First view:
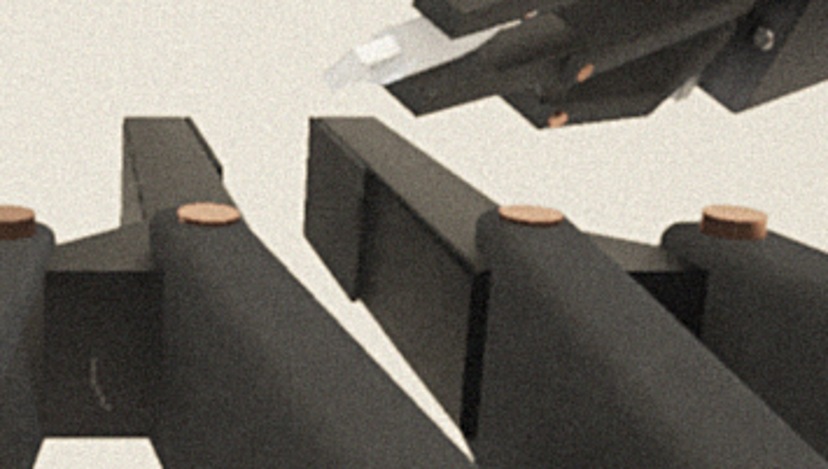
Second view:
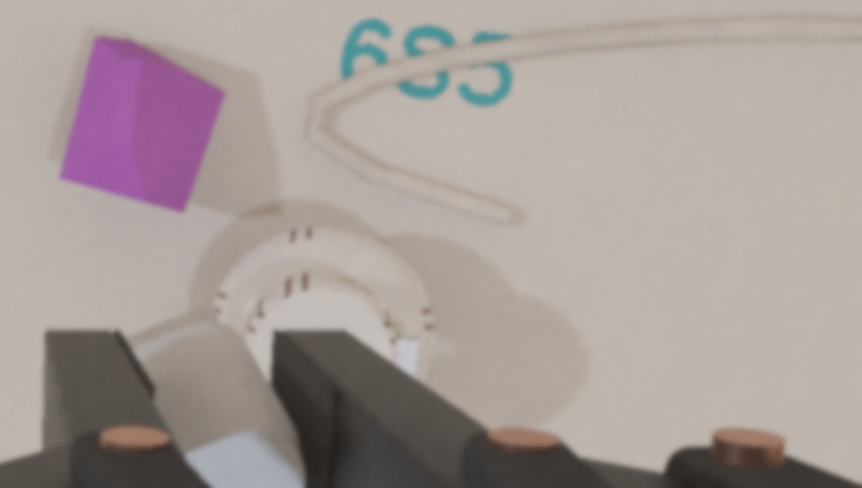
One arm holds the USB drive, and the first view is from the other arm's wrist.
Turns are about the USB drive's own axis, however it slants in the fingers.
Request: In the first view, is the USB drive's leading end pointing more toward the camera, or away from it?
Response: Toward

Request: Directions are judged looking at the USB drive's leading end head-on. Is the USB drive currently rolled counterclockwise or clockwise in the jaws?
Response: Clockwise
